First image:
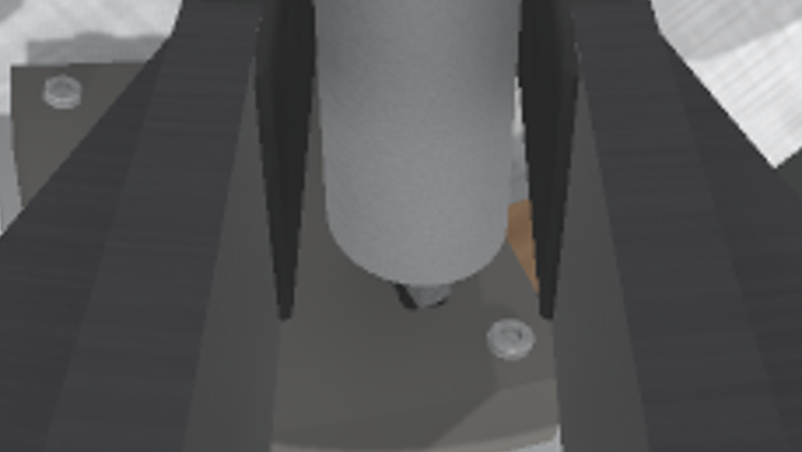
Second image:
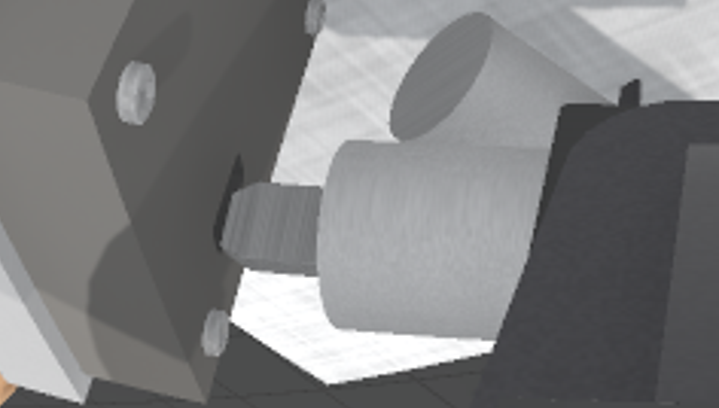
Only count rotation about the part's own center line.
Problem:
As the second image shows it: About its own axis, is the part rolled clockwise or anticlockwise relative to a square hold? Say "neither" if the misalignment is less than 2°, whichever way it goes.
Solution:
anticlockwise

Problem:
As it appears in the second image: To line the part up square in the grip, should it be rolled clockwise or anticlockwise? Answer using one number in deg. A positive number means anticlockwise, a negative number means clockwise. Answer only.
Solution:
-27
